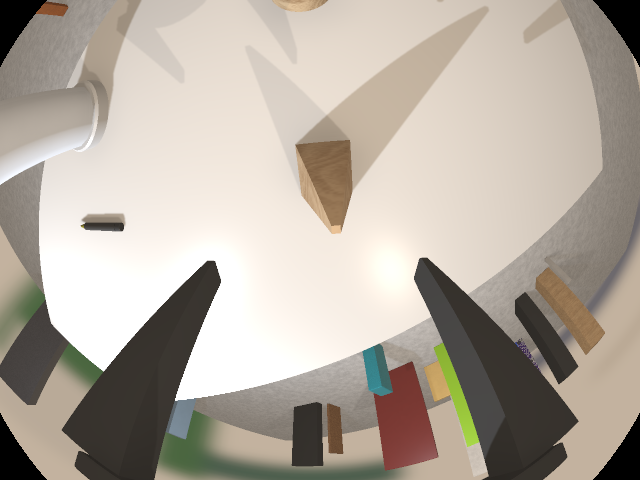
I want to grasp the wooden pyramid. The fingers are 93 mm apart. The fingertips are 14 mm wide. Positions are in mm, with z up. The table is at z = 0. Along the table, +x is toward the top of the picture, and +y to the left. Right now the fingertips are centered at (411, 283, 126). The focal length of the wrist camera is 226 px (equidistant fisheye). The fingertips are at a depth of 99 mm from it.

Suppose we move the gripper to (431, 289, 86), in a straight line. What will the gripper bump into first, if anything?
Nothing
